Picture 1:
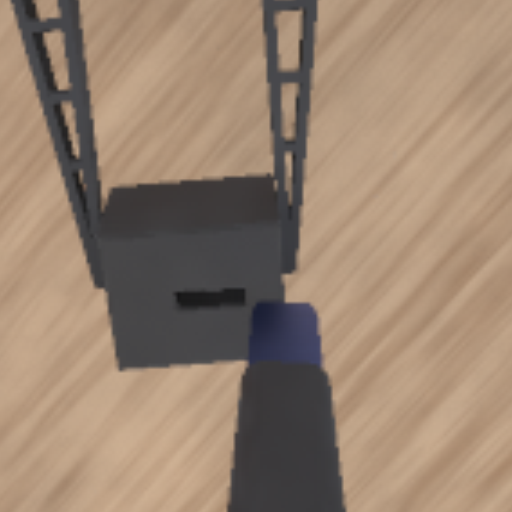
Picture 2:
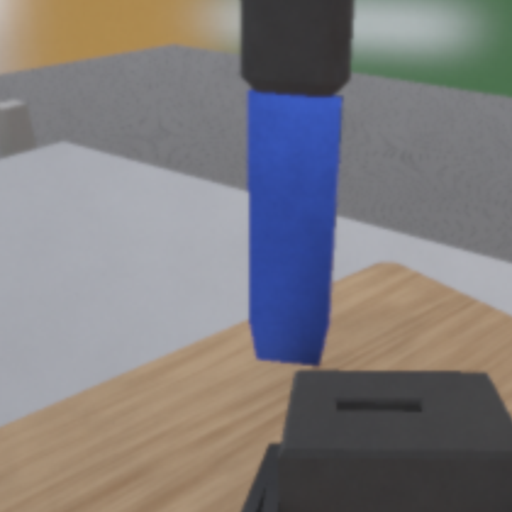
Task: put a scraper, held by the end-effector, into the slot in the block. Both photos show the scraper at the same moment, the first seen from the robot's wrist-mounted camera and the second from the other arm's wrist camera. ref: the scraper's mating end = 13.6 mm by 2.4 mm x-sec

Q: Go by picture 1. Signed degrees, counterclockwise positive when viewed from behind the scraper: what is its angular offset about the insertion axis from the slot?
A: -7

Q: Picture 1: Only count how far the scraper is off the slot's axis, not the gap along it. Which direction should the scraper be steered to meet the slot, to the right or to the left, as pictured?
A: It should be steered to the left.

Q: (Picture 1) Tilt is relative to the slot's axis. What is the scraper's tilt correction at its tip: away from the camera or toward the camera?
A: The tip needs 8° toward the camera.

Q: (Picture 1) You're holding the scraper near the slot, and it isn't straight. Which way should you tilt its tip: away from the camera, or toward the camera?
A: toward

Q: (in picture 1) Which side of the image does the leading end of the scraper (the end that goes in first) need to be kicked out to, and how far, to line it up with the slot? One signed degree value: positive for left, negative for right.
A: 3°

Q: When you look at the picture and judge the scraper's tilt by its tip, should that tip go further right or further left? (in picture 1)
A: The tip should go further left.

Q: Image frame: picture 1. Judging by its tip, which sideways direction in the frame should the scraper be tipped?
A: Left

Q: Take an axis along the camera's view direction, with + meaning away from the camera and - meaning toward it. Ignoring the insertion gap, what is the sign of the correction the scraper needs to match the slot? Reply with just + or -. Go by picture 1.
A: +

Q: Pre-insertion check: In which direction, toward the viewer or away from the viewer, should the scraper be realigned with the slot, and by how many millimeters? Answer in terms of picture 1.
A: Away from the viewer, 1.9 mm
